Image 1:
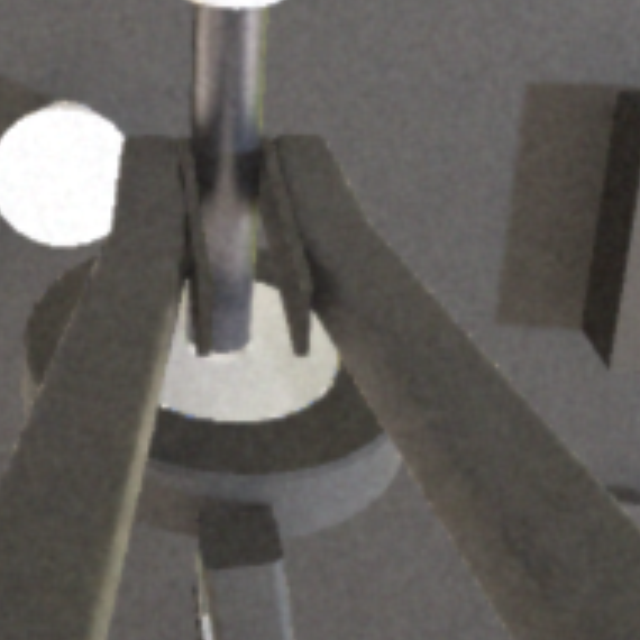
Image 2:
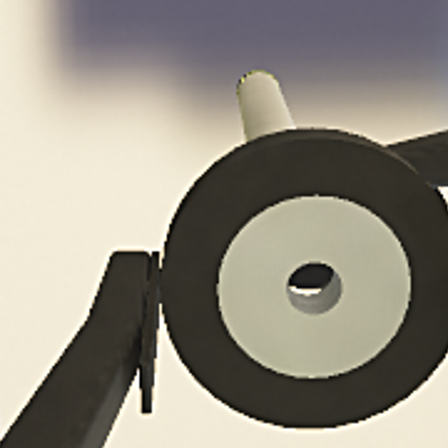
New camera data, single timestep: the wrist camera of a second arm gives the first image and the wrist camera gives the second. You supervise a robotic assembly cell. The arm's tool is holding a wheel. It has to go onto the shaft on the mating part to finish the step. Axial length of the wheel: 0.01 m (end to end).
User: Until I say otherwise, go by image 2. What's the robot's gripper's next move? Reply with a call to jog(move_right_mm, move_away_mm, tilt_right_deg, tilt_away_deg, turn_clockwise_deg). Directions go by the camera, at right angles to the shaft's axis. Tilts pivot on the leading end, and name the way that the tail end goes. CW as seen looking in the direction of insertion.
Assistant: jog(0.1, 0.1, -1, 2, 0)
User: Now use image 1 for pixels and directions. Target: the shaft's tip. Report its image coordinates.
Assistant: (217,332)
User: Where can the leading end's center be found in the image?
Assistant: (216,339)
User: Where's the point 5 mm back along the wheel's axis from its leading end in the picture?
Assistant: (214,369)
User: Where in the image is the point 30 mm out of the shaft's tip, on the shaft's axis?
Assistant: (211,498)
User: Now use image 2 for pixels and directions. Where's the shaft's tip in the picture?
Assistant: (307,267)
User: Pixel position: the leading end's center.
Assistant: (307,269)
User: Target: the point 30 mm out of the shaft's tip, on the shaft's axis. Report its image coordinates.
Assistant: (328,342)
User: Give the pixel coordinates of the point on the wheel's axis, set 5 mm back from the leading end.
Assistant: (311,279)
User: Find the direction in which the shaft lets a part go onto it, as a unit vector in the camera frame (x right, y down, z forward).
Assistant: [0.00, -0.25, 0.97]
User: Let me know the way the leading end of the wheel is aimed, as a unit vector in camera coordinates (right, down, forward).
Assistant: [-0.01, -0.20, 0.98]
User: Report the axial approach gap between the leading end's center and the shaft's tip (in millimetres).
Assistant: 1.4 mm
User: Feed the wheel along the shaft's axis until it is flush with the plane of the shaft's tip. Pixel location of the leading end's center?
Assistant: (306,266)
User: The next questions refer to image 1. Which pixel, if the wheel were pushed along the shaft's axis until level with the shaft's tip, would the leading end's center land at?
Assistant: (217,331)
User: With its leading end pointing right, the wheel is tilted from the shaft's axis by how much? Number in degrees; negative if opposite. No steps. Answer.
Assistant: +3
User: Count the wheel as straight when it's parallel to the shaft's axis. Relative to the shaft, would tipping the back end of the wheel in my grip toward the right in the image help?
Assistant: Yes
